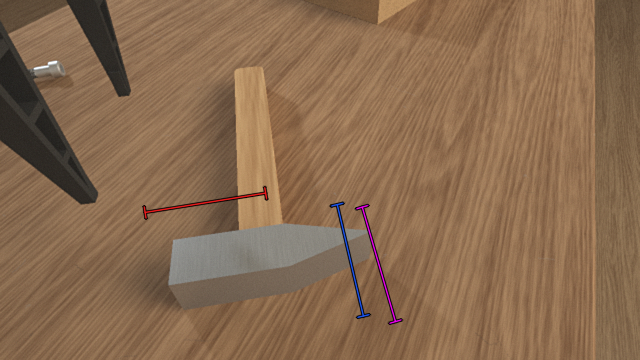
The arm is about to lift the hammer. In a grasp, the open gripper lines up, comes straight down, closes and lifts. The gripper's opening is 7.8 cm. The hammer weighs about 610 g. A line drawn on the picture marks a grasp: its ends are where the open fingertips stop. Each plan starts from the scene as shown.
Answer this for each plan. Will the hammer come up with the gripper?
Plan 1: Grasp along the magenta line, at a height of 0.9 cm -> No.
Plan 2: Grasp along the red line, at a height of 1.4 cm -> No.
